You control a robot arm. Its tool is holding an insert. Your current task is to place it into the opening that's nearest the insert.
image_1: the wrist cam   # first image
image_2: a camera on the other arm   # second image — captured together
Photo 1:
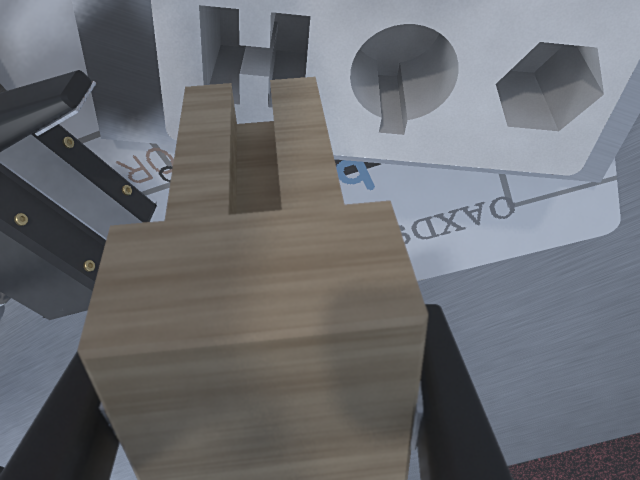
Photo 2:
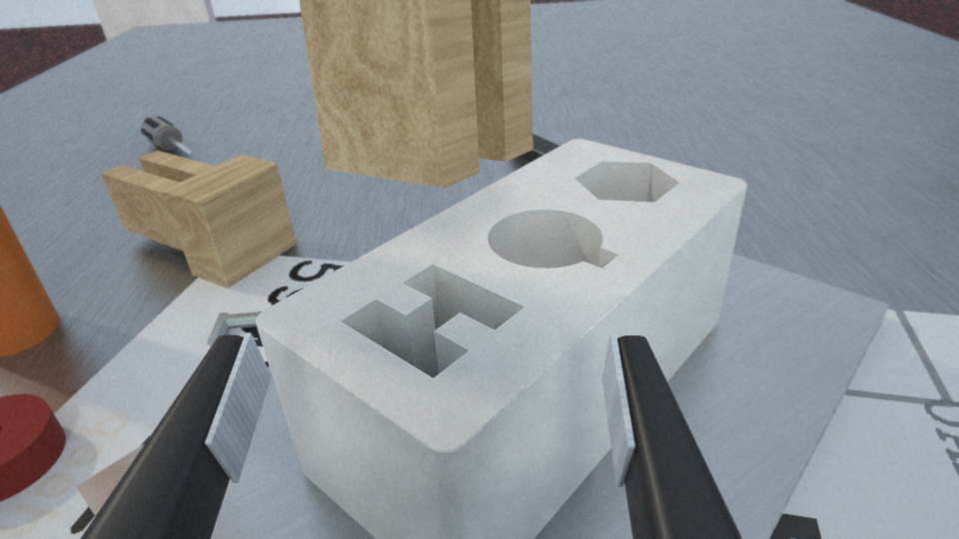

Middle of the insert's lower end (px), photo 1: (257, 138)
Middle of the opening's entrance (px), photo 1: (254, 61)
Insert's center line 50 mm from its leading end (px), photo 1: (262, 239)
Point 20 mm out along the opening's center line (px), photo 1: (248, 90)
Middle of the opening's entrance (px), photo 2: (432, 313)
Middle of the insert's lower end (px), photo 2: (431, 159)
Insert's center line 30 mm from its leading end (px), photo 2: (421, 37)
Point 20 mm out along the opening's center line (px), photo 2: (426, 257)
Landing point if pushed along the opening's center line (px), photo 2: (445, 304)
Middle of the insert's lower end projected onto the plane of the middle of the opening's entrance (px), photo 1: (269, 62)
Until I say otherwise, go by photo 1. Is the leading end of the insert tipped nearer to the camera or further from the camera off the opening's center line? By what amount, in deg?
Further, 7.3°
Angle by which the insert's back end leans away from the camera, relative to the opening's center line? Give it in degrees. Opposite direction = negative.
-7.3
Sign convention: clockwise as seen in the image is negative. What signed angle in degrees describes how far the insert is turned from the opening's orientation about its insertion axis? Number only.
6.9
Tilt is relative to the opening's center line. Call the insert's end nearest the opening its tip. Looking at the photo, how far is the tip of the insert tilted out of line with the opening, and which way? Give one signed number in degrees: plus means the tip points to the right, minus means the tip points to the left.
-5.9°
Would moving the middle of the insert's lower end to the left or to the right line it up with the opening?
Left
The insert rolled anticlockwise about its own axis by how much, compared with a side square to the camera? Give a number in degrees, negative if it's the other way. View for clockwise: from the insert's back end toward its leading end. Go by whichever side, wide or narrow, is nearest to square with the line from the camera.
+3.5
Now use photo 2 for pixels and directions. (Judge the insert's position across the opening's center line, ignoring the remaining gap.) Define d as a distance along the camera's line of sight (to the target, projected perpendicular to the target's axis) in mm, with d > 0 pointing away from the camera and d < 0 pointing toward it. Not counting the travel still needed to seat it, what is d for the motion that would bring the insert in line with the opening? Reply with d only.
-4.1
